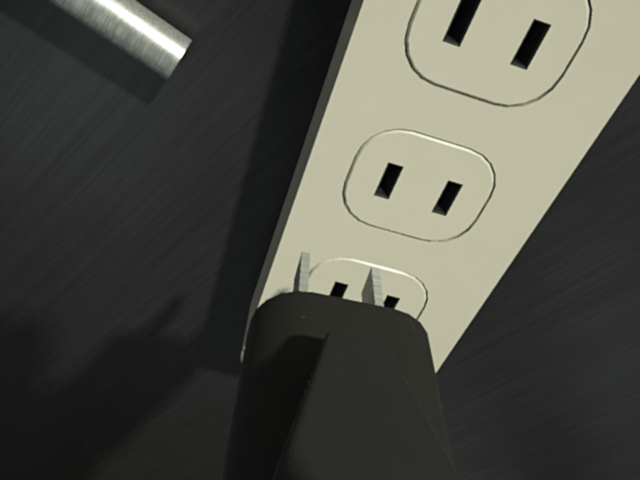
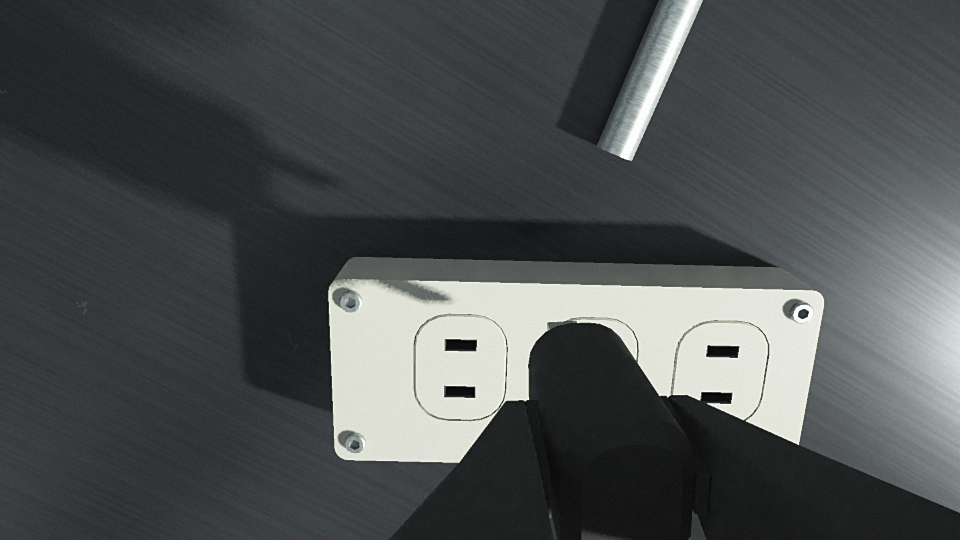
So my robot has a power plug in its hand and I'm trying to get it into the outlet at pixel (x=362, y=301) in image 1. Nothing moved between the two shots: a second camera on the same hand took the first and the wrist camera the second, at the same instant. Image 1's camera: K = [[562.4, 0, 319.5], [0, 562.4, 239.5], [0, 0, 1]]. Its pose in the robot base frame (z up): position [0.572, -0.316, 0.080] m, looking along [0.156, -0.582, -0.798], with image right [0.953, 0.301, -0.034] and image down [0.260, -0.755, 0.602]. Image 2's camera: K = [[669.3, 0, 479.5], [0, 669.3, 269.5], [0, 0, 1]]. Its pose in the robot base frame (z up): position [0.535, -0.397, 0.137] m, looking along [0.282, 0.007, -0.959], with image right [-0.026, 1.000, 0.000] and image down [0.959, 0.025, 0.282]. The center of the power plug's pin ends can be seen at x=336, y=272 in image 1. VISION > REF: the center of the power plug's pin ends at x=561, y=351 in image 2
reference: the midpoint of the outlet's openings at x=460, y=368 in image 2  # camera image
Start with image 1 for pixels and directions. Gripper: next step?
Swing the power plug's tail end 2.8 degrees away from the viewer, pivoting on its tip. Twist it 3.6 degrees clockwise, as seen from its tail end. Move the power plug 5 mm to the right and 26 mm away from the viewer. Then guide it straight in.
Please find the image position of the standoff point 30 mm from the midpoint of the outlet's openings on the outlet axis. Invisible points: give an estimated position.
x=366, y=409
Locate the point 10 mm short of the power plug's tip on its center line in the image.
x=336, y=309
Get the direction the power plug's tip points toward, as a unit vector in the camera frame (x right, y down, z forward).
[0.02, -0.56, 0.83]
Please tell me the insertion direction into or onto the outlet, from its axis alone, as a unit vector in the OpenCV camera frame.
[0.03, -0.60, 0.80]
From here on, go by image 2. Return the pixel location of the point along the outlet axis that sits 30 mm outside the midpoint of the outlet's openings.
x=456, y=430
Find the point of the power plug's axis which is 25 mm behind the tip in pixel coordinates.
x=584, y=406
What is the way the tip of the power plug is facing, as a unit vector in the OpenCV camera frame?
[-0.05, -0.28, 0.96]
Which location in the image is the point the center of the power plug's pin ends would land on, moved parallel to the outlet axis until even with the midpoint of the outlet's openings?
x=552, y=319
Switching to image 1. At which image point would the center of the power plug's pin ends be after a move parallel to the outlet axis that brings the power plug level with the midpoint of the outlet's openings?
x=337, y=211
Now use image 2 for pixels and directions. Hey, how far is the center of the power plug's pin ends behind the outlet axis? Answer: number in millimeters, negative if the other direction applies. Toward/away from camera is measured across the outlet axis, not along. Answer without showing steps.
-11
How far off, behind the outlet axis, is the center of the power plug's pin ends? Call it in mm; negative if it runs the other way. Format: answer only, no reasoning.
-11
